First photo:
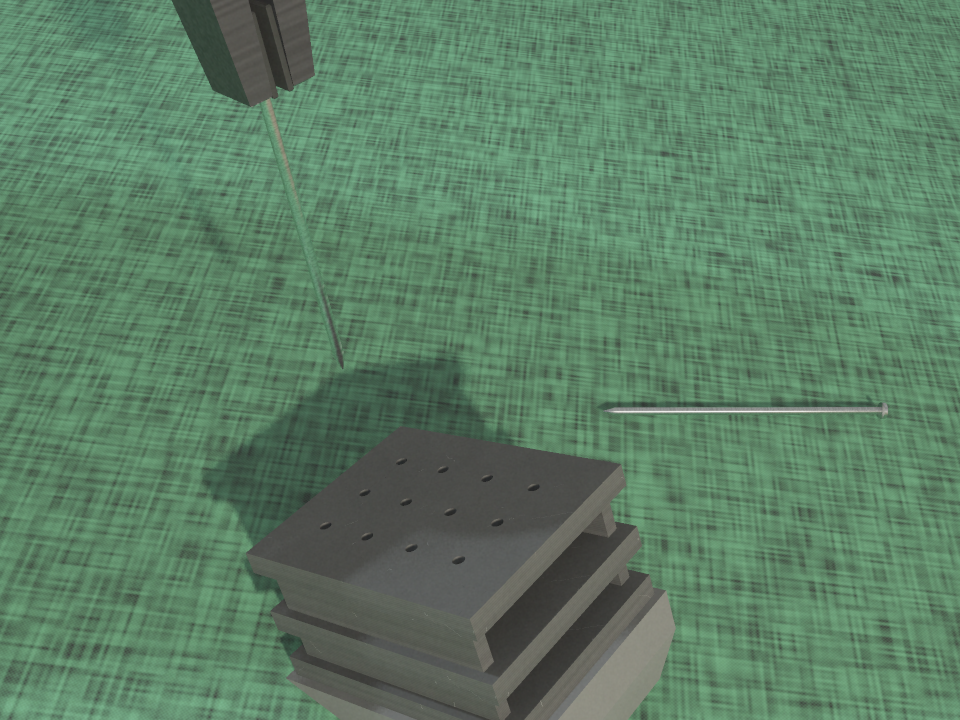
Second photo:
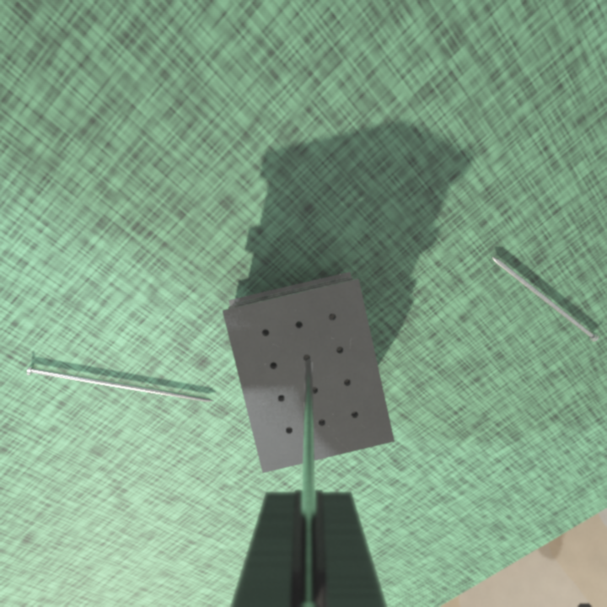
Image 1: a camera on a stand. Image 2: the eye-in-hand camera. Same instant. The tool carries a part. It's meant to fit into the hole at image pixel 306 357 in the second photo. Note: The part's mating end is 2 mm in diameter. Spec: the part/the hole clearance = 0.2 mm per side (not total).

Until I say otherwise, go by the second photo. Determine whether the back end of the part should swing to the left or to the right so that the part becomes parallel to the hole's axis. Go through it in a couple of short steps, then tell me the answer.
Leading end at [308, 359]
50 mm back along its center line: [308, 476]
If it were straight, that would be at [321, 420]
The difference has a component of 12.0 px to the left
At about 5.92 px/mm, that's 12.0 / 5.92 = 2.0 mm
Its back end leans asin(2.0 / 50) = 2° that way, so its leading end points to the right
=> Right
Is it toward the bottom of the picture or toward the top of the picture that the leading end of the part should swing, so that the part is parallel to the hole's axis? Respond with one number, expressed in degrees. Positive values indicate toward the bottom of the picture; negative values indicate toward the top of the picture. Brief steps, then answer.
Leading end at [308, 359]
50 mm back along its center line: [308, 476]
If it were straight, that would be at [321, 420]
The difference has a component of 58.1 px toward the bottom of the picture
At about 5.77 px/mm, that's 58.1 / 5.77 = 10.1 mm
Its back end leans asin(10.1 / 50) = 12° that way, so its leading end points toward the top of the picture
=> 12
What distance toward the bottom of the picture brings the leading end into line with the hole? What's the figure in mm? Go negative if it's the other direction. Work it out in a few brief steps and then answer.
Leading end at [308, 359], hole at [306, 357]
Gap along the axis ≈ 29.3 mm
Pushed straight in, it lands at [305, 341]
Its miss has a component of 16.4 px toward the top of the picture
Scale that way ≈ 2.88 px/mm
Offset = 16.4 / 2.88 = 5.7 mm
=> 5.7
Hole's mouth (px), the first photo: [406, 502]
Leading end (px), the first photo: [342, 368]
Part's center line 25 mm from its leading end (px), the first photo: [310, 258]
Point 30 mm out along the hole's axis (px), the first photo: [360, 370]
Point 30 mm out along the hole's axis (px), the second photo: [310, 379]
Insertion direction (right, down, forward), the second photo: [-0.04, -0.07, 1.00]
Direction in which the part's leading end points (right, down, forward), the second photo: [0.01, -0.27, 0.96]
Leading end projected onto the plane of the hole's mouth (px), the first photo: [387, 495]
